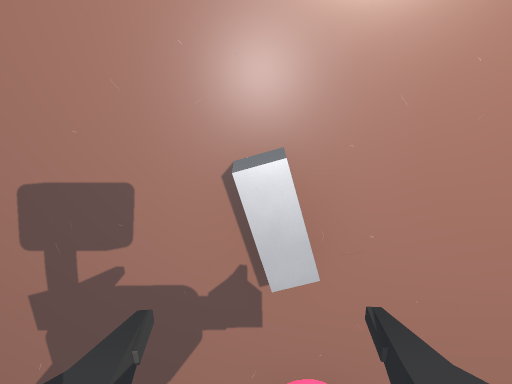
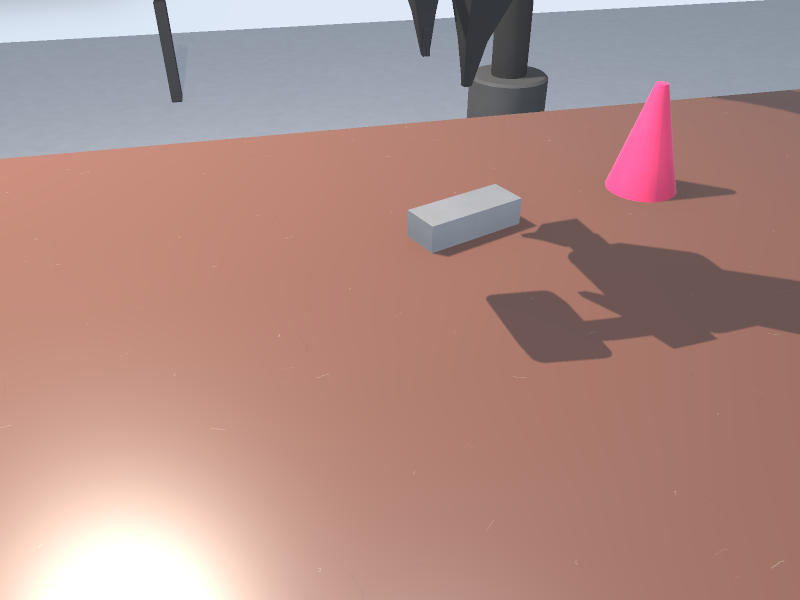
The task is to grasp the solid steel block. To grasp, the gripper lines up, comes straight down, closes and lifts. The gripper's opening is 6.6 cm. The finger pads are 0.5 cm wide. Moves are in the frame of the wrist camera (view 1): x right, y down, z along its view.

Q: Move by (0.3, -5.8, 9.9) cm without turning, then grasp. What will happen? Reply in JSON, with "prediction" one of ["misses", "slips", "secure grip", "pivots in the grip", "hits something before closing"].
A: {"prediction": "slips"}

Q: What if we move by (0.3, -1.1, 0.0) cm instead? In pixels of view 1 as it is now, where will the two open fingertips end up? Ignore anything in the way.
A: (161, 281) and (373, 278)

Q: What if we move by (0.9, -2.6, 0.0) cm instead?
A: (182, 233) and (393, 230)
